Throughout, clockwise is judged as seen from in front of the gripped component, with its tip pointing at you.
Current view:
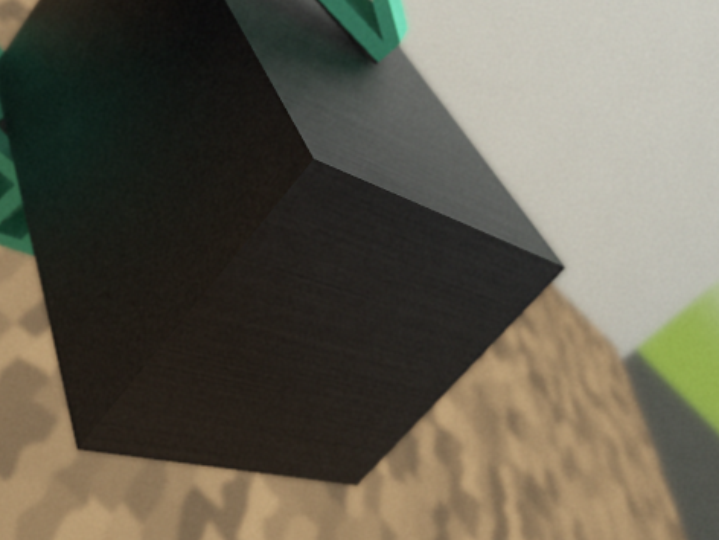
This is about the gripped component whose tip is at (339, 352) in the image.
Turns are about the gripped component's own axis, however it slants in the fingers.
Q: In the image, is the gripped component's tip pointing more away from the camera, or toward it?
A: Toward
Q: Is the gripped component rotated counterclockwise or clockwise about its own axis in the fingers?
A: Counterclockwise
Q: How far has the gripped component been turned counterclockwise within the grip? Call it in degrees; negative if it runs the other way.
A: +7
